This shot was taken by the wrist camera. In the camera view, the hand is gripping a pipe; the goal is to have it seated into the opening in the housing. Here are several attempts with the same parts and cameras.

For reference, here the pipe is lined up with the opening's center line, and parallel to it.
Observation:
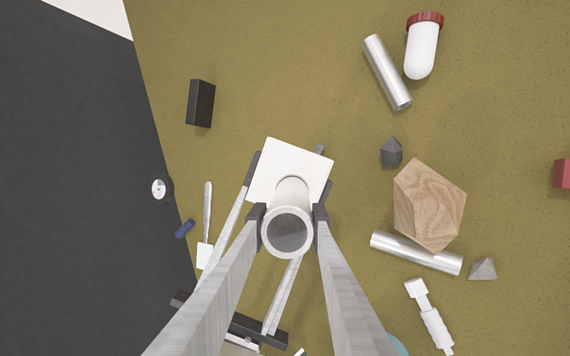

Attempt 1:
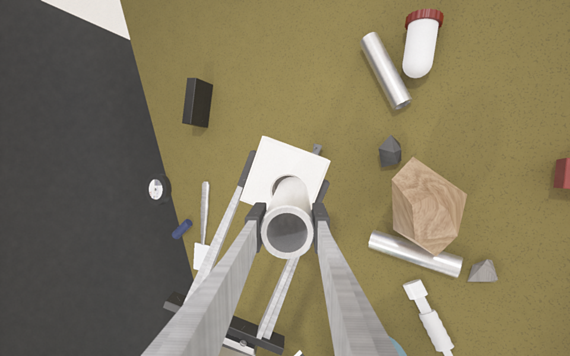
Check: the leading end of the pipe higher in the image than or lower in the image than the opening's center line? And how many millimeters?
Lower, 0.5 mm

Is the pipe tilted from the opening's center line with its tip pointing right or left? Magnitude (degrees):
0°

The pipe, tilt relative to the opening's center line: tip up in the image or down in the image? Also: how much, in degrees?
0°

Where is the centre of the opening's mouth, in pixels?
(287, 191)

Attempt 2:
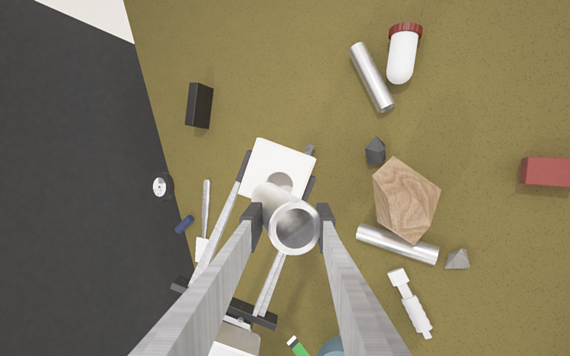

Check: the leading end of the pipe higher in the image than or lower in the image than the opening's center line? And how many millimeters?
Lower, 3.2 mm

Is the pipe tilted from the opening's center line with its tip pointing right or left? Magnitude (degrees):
Left, 14°

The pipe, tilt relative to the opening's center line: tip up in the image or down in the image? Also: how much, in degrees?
Down, 3°

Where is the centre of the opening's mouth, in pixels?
(279, 185)

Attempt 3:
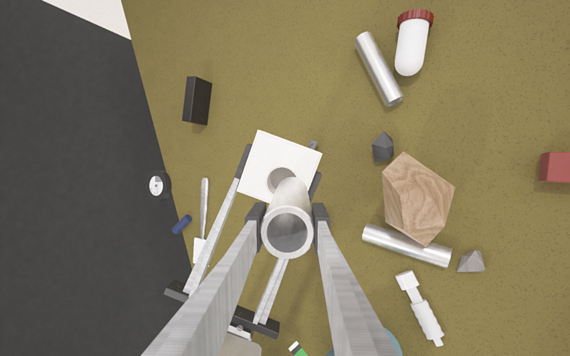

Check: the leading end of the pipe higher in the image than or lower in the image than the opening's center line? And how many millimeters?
Lower, 4.8 mm

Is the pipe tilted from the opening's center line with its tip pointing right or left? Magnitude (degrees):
0°

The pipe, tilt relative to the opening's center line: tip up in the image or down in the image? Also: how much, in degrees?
0°

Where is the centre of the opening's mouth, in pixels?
(281, 182)

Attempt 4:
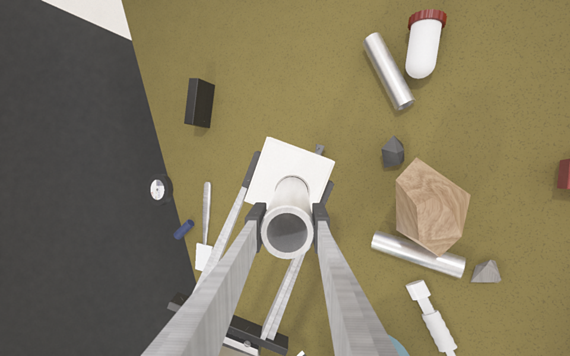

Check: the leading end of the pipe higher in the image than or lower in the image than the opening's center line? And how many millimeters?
0.0 mm

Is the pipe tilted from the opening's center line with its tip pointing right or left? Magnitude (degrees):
0°

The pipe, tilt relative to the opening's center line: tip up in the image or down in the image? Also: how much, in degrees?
0°

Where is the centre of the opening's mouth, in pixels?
(292, 192)

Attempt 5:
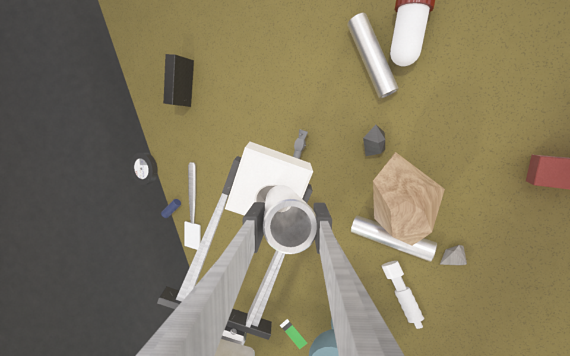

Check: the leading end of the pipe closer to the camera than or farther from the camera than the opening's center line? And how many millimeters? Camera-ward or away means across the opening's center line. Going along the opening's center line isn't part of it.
Closer, 2.7 mm

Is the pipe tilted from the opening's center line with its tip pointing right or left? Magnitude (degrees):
Left, 2°

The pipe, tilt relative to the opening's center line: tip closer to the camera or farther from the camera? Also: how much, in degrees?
Farther, 14°

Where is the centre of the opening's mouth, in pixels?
(271, 200)

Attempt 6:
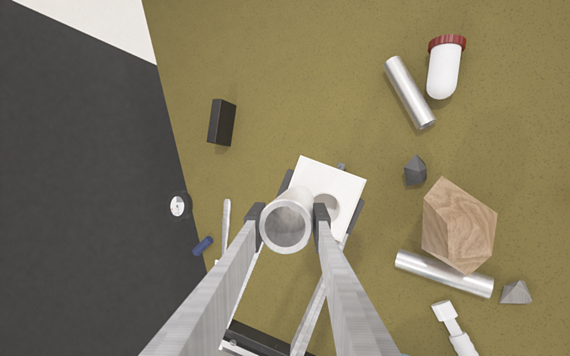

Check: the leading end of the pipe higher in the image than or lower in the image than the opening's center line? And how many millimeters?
Higher, 6.4 mm

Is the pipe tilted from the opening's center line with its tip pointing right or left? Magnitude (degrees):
Right, 2°

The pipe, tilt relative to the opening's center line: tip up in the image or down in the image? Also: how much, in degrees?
Down, 2°

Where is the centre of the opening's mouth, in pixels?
(324, 209)
